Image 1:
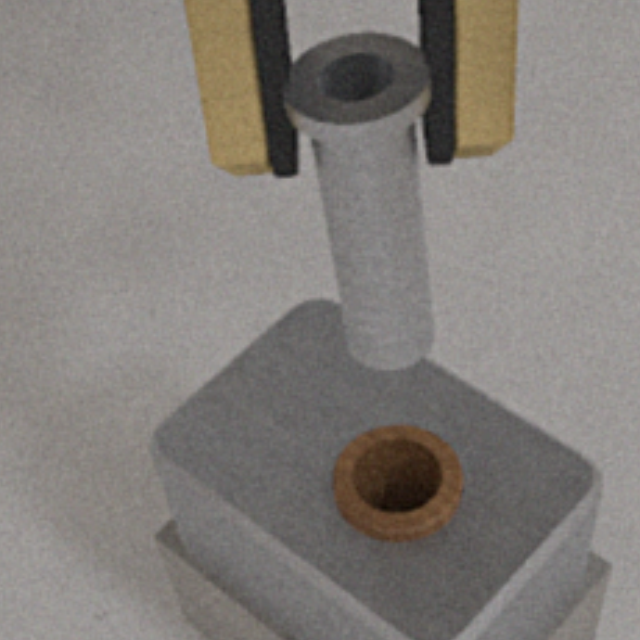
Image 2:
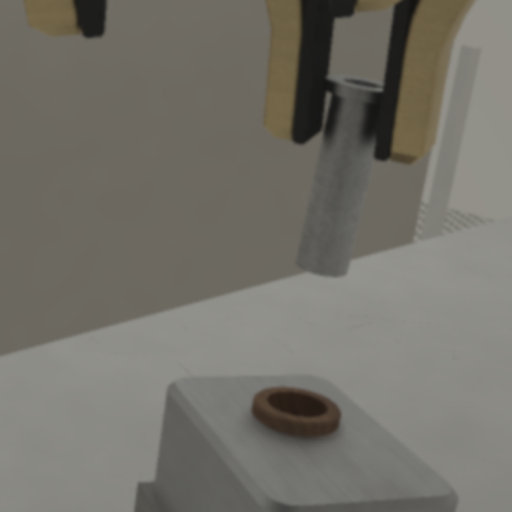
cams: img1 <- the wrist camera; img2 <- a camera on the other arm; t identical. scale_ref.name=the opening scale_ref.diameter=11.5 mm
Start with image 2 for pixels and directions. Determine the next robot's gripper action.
Swing the held bushing's back end 2.5° left and 3.3° to the far side, pivoting on its tip. Then push it straight in.
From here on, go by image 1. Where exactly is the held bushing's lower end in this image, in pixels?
[390, 337]
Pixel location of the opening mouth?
[397, 475]
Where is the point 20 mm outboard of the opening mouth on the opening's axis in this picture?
[392, 376]
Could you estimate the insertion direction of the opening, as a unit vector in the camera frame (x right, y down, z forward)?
[0.08, 0.54, 0.84]
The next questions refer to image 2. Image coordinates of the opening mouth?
[297, 403]
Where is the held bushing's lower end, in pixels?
[321, 267]
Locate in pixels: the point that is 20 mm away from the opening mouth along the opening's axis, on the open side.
[315, 302]
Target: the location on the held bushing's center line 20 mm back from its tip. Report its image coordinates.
[346, 158]
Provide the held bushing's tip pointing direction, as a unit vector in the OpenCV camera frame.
[-0.16, 0.92, 0.37]
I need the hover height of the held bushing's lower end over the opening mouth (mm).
26.6 mm
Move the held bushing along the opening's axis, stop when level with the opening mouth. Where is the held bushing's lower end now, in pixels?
[296, 403]
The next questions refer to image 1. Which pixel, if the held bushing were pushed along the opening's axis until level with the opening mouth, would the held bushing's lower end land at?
[397, 474]
